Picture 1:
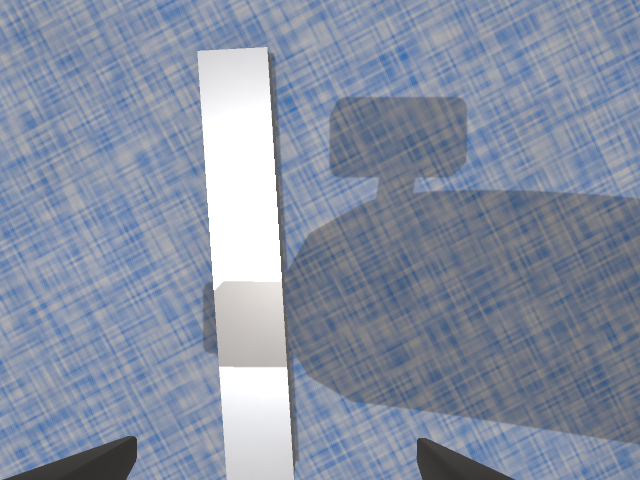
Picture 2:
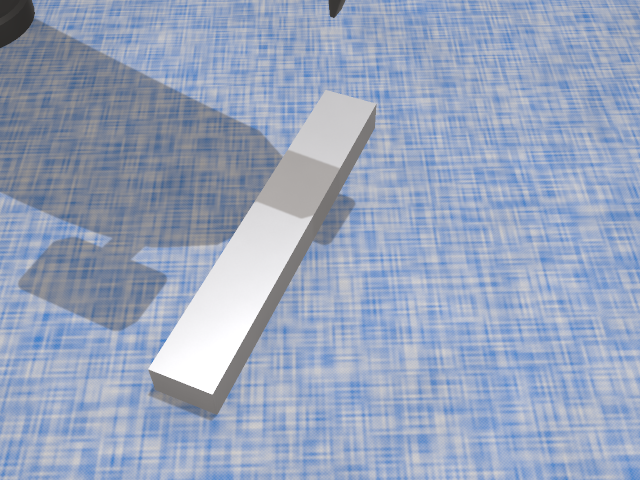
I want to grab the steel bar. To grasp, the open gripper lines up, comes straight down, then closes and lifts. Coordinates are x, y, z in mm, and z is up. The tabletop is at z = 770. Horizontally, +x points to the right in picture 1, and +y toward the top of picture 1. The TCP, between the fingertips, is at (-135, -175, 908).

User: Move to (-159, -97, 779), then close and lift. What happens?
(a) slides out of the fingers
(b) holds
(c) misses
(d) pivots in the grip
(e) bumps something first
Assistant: d

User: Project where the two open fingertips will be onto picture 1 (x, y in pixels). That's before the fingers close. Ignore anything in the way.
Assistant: (175, 193) and (323, 195)

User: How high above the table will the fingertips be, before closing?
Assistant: 9 mm

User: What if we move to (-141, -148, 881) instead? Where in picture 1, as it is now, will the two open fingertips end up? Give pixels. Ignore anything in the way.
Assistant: (145, 331) and (381, 333)

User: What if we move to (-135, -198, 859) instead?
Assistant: (183, 444) and (390, 445)

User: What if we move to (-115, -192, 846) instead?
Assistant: (240, 416) and (433, 417)

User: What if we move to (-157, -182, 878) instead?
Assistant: (106, 425) and (336, 427)

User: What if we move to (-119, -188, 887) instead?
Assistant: (208, 454) and (450, 456)

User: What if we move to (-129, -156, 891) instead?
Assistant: (172, 361) and (423, 363)
